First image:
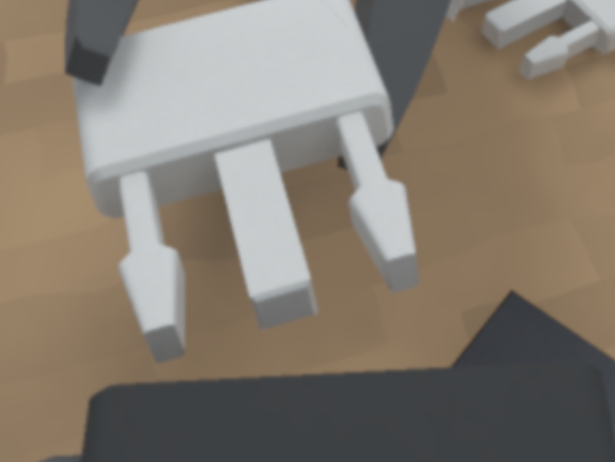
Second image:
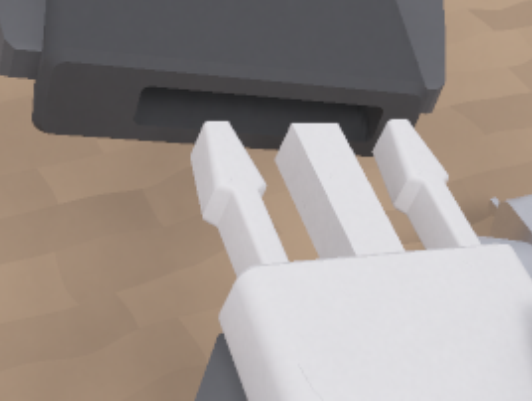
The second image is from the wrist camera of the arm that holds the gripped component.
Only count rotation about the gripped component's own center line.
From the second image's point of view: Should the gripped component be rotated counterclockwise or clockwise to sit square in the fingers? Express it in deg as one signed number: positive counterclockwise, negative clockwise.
27.9
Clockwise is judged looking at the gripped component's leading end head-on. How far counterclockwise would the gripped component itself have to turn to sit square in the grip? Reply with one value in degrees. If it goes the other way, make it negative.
-27.9
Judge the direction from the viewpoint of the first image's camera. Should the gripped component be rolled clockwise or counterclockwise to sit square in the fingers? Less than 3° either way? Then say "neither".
Clockwise
